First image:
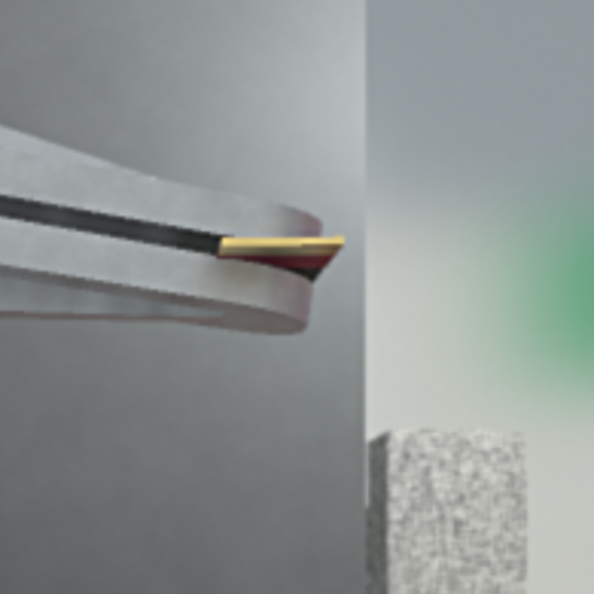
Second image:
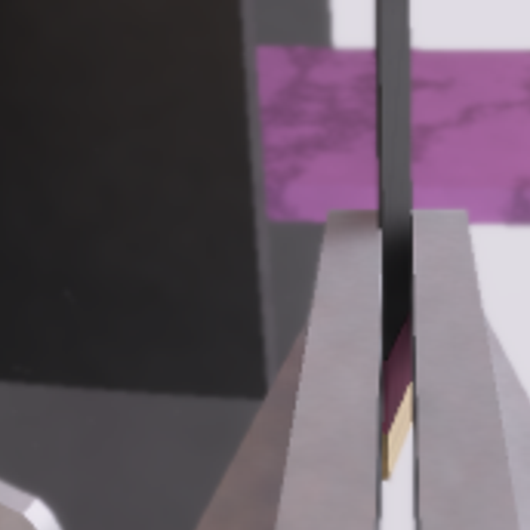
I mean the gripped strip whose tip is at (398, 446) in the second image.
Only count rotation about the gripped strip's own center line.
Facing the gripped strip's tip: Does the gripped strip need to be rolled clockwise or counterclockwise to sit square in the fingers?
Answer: Clockwise
